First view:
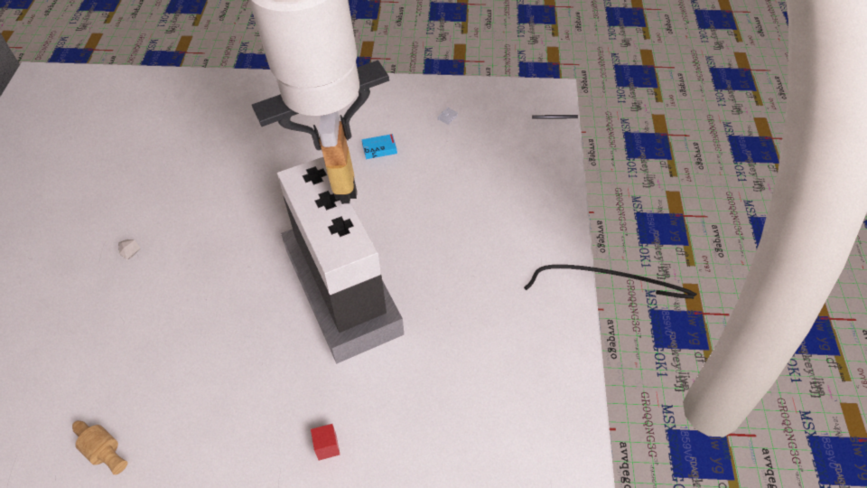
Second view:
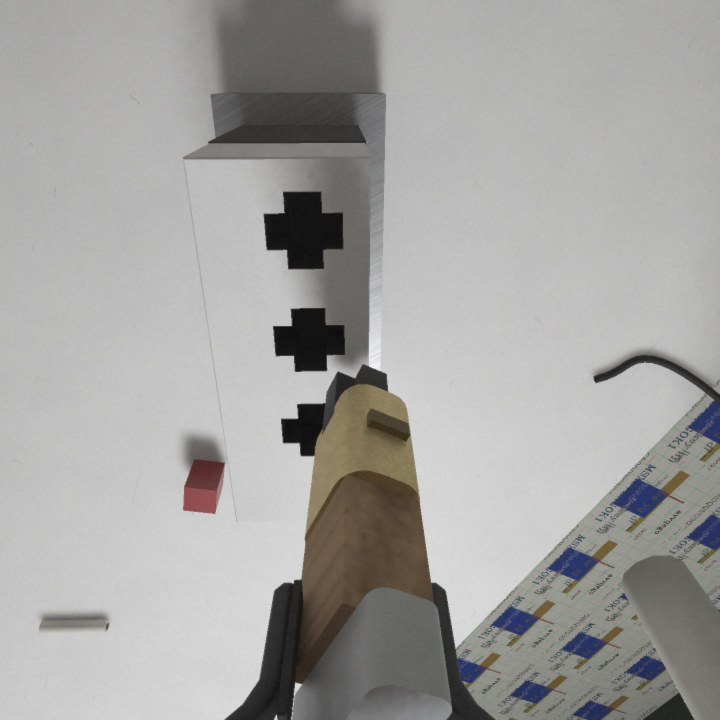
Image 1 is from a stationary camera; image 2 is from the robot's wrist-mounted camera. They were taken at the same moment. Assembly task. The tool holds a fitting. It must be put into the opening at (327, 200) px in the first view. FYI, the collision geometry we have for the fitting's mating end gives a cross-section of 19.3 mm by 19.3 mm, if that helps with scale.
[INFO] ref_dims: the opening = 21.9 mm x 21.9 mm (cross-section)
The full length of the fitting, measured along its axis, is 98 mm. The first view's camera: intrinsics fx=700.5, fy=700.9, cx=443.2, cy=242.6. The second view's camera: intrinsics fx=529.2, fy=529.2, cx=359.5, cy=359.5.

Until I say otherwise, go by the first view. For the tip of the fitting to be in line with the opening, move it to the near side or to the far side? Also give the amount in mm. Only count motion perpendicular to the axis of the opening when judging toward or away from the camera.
far side, 9 mm
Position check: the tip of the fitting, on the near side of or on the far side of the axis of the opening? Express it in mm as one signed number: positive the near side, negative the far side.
9
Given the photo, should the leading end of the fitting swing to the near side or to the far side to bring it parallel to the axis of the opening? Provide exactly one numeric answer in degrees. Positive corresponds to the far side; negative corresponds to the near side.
-1
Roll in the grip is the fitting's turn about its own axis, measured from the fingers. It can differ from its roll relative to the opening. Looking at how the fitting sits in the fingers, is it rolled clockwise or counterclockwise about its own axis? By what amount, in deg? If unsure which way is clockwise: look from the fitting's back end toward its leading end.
clockwise, 25°
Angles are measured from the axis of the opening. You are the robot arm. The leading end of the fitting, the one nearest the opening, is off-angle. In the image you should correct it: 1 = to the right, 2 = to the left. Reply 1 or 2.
2
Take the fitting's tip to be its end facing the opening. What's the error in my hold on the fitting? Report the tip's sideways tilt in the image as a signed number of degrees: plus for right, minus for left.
2°
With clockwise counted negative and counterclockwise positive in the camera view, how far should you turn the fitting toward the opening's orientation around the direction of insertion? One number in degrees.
+25°
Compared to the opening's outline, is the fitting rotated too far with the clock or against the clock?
with
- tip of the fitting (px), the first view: (346, 195)
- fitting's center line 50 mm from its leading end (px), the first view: (337, 158)
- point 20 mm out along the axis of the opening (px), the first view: (324, 186)
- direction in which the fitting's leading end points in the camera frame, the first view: [0.04, 0.57, 0.82]
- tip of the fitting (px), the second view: (360, 392)
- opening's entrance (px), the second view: (309, 340)
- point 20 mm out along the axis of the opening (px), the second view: (306, 372)
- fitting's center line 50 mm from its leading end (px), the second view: (361, 510)
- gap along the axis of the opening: 11 mm
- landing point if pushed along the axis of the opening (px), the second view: (359, 374)
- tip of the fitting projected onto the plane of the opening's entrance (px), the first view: (347, 203)
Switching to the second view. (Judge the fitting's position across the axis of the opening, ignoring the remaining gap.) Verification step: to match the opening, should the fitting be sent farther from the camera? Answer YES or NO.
NO
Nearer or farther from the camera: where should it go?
nearer
